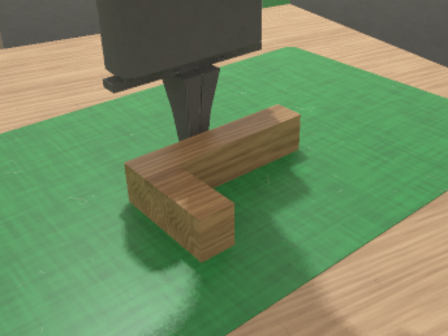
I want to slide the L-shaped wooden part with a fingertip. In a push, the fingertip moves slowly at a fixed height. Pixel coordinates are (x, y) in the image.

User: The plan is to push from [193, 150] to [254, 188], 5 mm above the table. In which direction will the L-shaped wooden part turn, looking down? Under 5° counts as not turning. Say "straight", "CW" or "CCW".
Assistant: CW
